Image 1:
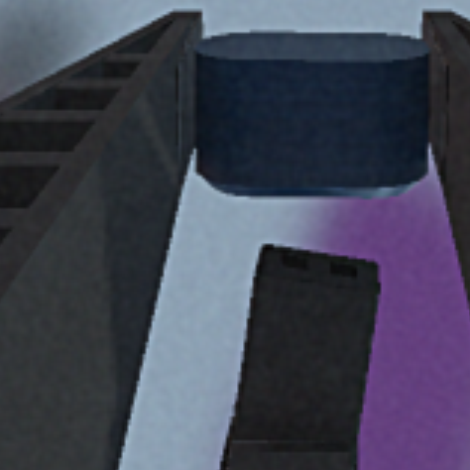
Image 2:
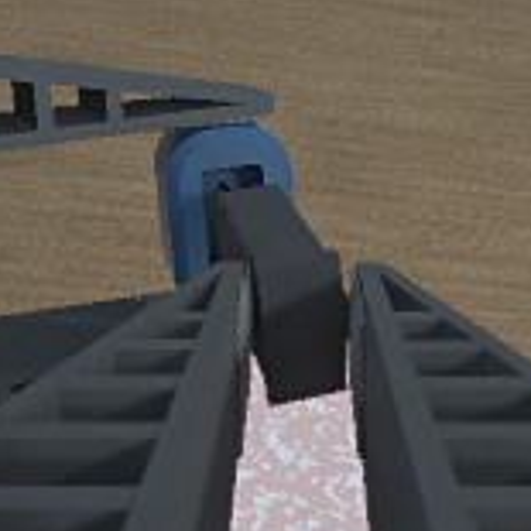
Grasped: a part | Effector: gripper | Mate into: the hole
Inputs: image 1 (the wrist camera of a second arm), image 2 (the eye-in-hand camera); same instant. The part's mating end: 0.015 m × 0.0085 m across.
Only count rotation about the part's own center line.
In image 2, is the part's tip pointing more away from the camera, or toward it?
away
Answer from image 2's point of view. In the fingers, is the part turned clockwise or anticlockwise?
anticlockwise
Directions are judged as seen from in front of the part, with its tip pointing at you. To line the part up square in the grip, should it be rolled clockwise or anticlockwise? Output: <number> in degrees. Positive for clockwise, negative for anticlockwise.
-4
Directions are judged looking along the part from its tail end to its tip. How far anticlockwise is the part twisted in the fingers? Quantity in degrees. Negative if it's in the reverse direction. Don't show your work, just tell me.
4
